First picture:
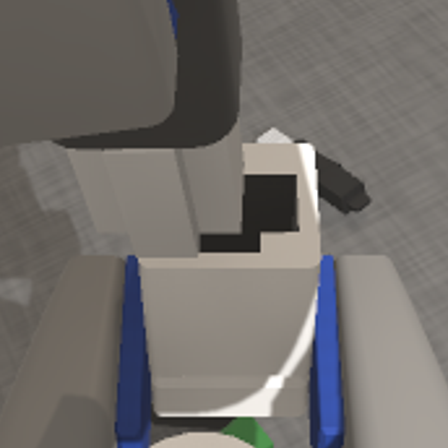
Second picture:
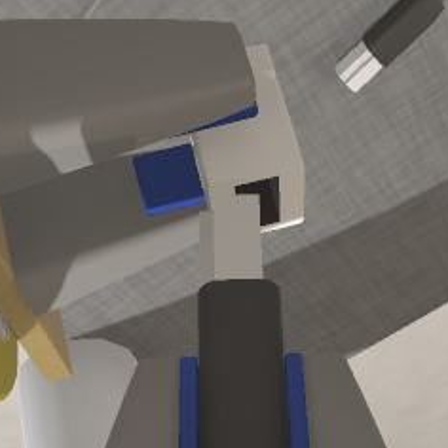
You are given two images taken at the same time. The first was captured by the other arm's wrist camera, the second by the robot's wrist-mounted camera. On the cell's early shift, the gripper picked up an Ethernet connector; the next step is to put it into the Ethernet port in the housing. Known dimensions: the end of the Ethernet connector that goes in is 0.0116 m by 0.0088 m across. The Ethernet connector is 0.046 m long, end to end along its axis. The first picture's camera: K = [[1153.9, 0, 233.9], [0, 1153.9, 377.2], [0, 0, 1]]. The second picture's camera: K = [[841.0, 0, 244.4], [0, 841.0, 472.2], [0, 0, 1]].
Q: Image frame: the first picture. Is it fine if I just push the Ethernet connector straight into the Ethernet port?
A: Not yet. Swing the Ethernet connector's rear end 5° right and 11° to the far side, pivoting on its leading end. Turn it 3° counterclockwise, as seen from its rear end. Shift the Ethernet connector 5 mm right and 4 mm to the far side. Then push it straight in.
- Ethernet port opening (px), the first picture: (229, 202)
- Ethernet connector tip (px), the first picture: (172, 199)
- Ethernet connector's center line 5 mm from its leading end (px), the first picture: (163, 165)
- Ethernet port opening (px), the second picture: (258, 204)
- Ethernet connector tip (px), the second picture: (236, 220)
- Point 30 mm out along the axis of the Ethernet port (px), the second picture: (306, 375)
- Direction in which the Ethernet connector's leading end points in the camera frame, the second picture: [-0.03, -0.92, 0.38]
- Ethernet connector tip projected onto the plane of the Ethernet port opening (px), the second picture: (229, 192)
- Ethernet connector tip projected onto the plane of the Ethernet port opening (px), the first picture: (174, 240)
